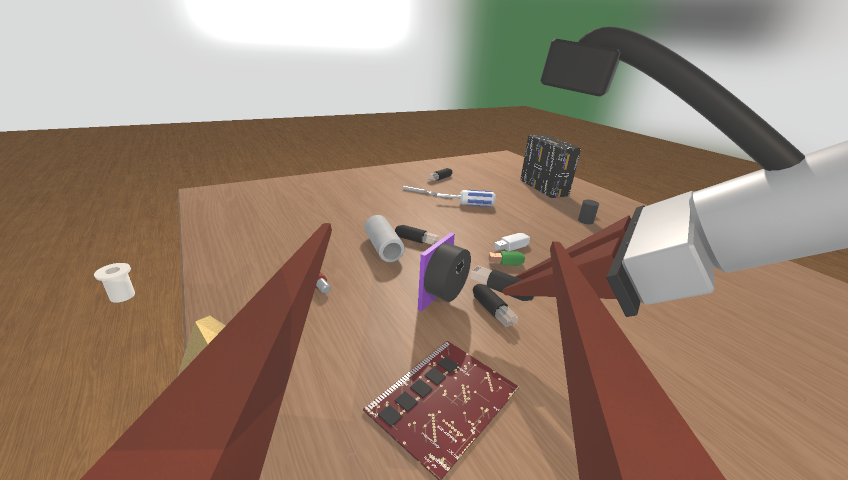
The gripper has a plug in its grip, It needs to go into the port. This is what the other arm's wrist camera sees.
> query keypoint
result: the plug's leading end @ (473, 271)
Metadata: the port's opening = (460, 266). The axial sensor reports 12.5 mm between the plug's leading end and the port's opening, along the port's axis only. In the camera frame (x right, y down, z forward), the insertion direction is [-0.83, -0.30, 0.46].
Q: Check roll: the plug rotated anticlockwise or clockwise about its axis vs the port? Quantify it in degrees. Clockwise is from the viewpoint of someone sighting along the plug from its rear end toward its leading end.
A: Unclear from this view: somewhere between 11 degrees clockwise and 22 degrees anticlockwise. A closer look or another angle would help.
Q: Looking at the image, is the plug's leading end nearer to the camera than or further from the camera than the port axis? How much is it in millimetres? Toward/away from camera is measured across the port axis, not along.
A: Hard to tell from this view: probably between 4.0 mm nearer and 6.0 mm further. A closer look or another angle would help.
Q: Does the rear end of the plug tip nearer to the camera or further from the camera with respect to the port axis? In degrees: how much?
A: 0 degrees
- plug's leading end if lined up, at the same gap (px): (473, 271)
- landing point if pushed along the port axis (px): (460, 266)
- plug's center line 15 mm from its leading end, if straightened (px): (490, 277)
